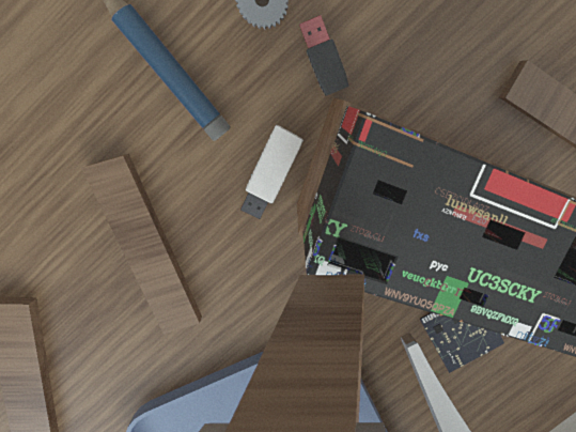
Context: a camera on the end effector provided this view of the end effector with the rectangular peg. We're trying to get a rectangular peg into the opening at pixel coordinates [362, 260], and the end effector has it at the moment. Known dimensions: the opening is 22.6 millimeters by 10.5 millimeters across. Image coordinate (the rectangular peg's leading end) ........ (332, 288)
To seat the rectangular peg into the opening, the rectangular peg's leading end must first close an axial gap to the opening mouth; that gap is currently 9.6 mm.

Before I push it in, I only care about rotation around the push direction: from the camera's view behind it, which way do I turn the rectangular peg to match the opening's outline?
Clockwise

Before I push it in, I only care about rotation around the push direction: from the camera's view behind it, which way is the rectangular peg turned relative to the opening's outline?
Counterclockwise

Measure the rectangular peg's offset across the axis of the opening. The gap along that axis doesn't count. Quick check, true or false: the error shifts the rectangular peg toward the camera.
False

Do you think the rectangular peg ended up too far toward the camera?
No

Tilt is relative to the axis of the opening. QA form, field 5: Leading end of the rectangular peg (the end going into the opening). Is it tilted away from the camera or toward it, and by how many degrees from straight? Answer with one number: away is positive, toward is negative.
6.0°

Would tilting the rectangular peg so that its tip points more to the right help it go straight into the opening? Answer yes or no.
no

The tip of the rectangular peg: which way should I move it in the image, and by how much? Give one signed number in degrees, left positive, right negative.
7.4°
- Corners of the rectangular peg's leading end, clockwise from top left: (300, 274), (364, 274), (364, 301), (301, 302)
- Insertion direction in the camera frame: [-0.16, -0.38, 0.91]
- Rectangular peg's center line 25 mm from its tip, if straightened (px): (339, 318)
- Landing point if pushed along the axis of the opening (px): (330, 278)
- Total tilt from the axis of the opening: 9.5°
